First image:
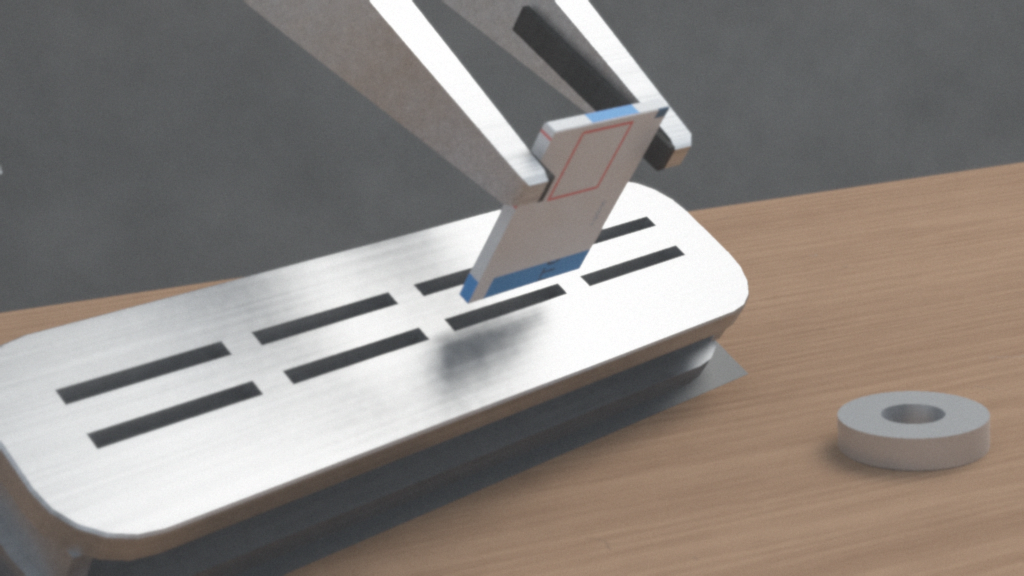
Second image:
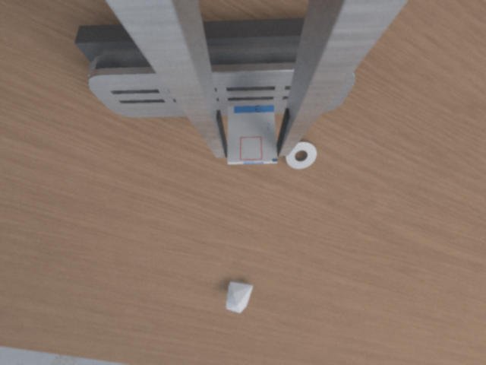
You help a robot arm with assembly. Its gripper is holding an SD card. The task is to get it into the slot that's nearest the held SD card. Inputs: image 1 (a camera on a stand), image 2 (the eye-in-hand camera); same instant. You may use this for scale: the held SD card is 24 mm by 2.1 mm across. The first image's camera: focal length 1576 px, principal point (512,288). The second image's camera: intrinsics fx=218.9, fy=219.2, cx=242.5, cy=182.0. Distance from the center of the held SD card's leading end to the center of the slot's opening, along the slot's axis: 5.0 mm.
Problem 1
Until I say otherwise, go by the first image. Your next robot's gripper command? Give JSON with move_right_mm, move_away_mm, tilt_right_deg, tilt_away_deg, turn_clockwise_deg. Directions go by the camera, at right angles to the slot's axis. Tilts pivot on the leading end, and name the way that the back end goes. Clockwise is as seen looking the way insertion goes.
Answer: {"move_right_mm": 0.0, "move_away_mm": 0.0, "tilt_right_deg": 0, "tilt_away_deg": 0, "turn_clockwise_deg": 0}
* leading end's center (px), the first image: (520,282)
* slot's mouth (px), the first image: (508,306)
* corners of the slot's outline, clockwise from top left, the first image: (443,319), (558,282), (568,293), (454,331)
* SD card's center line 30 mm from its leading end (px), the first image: (604,125)
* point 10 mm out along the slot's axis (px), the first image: (533,257)
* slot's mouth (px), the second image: (250,98)
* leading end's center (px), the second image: (250,106)
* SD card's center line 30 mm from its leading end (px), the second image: (252,159)
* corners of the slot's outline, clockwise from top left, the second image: (227,97), (273,96), (273,99), (228,100)
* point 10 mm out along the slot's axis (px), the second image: (251,114)
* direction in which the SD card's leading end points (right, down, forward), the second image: [-0.01, -0.95, 0.30]
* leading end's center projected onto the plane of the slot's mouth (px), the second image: (250,98)
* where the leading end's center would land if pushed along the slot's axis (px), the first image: (508,306)
